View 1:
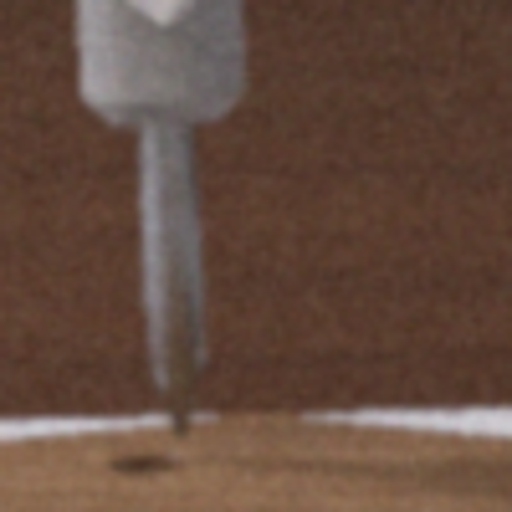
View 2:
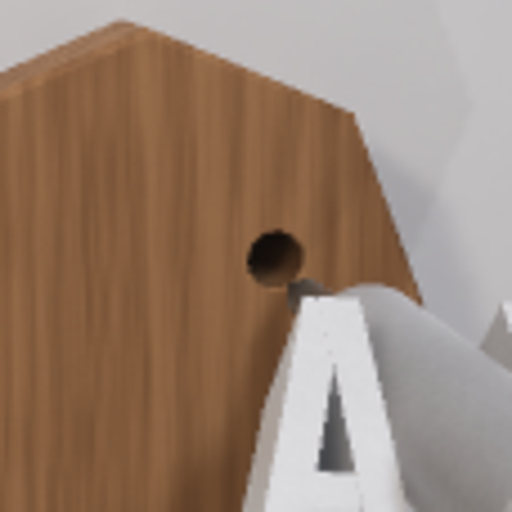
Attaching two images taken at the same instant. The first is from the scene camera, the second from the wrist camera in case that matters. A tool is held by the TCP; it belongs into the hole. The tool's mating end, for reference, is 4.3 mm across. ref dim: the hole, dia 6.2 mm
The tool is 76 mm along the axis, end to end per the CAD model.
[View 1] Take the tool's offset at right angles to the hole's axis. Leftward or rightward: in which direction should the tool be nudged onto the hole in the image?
Leftward
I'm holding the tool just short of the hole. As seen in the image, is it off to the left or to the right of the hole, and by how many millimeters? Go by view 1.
To the right, 2.6 mm
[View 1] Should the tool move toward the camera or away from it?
toward
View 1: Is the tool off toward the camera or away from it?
away
